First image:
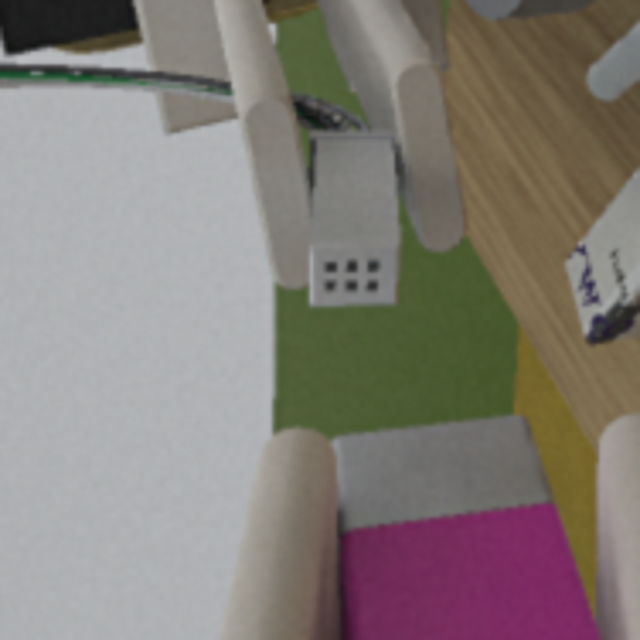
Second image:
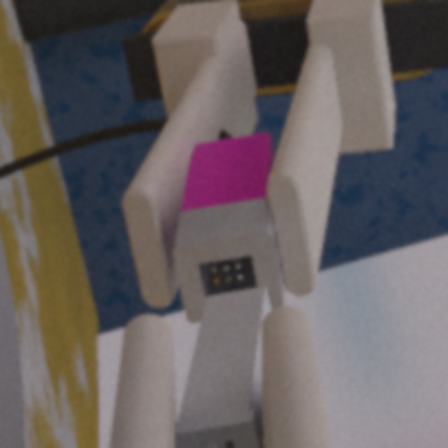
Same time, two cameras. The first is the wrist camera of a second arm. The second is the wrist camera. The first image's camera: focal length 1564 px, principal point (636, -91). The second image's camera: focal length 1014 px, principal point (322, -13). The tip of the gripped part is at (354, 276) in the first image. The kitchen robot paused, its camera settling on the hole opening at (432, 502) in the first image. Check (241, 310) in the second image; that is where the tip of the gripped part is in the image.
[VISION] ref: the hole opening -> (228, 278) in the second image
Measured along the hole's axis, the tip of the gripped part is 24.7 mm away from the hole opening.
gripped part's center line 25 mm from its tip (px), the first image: (354, 172)
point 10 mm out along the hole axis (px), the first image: (418, 436)
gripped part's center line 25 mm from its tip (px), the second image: (220, 432)
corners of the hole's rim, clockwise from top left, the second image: (198, 263), (251, 255), (258, 292), (205, 301)
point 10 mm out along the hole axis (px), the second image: (226, 312)
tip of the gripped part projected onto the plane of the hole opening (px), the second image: (245, 226)
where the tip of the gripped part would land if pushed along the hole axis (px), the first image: (377, 413)
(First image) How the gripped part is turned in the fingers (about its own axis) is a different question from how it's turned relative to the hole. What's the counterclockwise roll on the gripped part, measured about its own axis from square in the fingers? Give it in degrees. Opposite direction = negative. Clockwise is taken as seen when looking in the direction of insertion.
12
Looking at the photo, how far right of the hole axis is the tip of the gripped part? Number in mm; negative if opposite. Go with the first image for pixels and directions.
-3
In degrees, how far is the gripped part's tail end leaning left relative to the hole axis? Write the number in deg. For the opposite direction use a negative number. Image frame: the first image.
-4
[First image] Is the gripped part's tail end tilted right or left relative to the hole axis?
right
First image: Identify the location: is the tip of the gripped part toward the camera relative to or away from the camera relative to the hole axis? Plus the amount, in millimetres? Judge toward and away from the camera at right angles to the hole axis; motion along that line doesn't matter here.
toward, 9 mm
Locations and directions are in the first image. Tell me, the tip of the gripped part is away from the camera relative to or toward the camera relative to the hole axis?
toward
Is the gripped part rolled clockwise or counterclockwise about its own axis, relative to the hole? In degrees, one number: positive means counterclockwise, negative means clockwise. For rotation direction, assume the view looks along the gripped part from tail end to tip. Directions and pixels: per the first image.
3
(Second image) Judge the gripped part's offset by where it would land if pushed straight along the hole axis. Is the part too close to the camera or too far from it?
Too close
